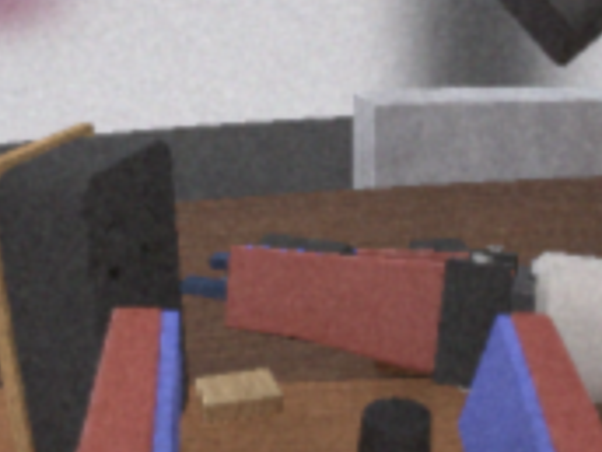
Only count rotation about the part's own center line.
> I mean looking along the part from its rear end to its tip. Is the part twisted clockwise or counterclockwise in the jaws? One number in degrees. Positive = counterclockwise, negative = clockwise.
18

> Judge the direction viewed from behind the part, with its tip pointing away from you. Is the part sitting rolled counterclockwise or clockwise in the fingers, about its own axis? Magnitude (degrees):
Counterclockwise, 18°
